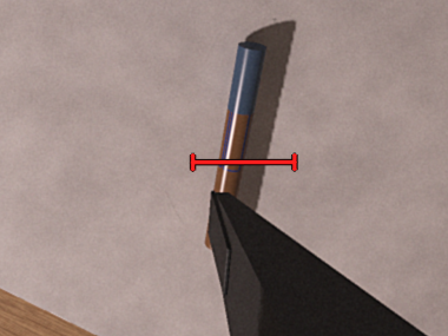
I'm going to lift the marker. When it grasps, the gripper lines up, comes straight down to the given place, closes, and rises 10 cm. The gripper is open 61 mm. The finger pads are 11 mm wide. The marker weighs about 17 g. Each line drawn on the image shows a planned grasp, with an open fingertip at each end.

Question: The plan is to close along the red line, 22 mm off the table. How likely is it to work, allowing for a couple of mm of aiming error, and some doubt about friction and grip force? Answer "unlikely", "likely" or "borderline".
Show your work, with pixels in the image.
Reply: Open fingertips: [192, 162] and [294, 162]
Way in: clear.
Between the pads: nothing. They close 6 mm short of it.
Answer: unlikely
